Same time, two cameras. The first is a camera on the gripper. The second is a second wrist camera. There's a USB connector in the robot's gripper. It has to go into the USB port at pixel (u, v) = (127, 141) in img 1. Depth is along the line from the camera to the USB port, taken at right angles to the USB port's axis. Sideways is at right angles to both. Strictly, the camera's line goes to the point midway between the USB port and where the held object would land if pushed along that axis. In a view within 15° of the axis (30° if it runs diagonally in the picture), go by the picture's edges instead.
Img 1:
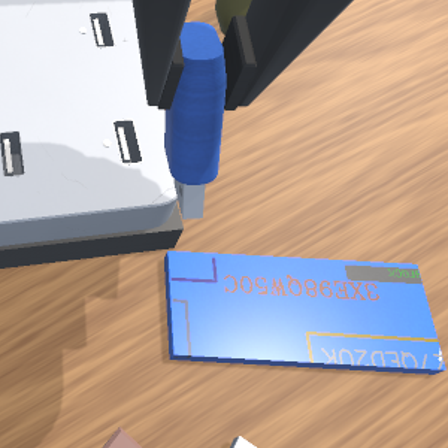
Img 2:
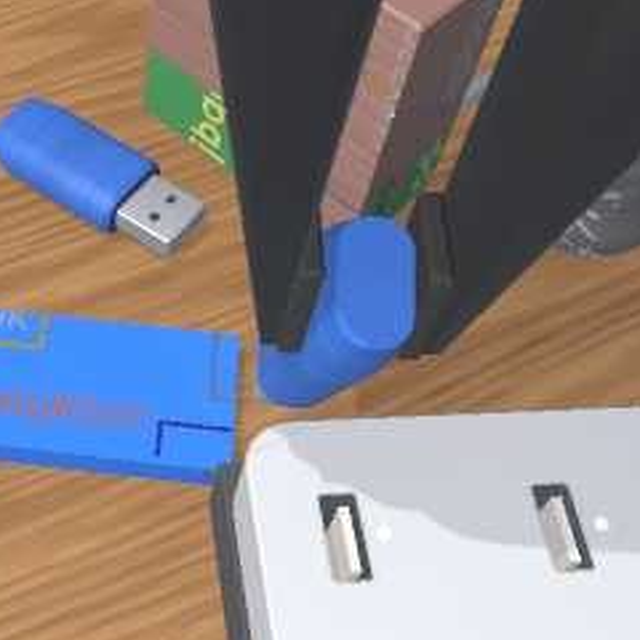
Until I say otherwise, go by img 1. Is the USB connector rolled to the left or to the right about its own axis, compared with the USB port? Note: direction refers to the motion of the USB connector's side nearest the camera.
left

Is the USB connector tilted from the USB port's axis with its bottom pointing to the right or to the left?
right

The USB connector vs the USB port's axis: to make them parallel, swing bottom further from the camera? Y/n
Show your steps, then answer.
Bottom at (187, 200)
30 mm back along its center line: (194, 91)
If it were straight, that would be at (220, 132)
The difference has a component of 36.6 px further from the camera
At about 4.2 px/mm, that's 36.6 / 4.2 = 8.7 mm
Its rear end leans asin(8.7 / 30) = 17° that way, so its bottom points nearer to the camera
=> yes

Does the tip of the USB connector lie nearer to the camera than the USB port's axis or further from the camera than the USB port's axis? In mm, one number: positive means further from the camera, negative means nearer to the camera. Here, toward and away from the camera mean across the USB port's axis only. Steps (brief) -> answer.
Img 1: bottom at (187, 200), USB port at (127, 141)
Img 2: bottom at (271, 362), USB port at (344, 536)
Let g be the gap along the axis, d the offset away from img 1's camera, and s the offset to the right in img 1
s ≈ 18.0 mm
In img 1 it looks -9.6 mm out along the axis: 0.52 g + 0.85 d - 0.09 s = -9.6
In img 2 it looks 16.7 mm out along the axis: 0.46 g - 0.88 d - 0.07 s = 16.7
Solving: g = 9.7 mm, d = -15.3 mm
=> -15.3
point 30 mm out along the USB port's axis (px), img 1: (144, 72)
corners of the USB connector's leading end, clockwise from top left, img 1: (173, 182), (193, 181), (203, 219), (182, 220)
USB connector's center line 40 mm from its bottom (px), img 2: (369, 286)
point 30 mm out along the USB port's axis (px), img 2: (400, 427)
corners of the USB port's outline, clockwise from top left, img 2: (317, 495), (354, 493), (372, 580), (334, 582)
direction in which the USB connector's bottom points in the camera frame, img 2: [-0.09, 0.21, 0.97]
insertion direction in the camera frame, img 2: [-0.02, 0.55, 0.84]
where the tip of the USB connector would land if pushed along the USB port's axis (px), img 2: (260, 398)
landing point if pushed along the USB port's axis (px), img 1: (179, 217)
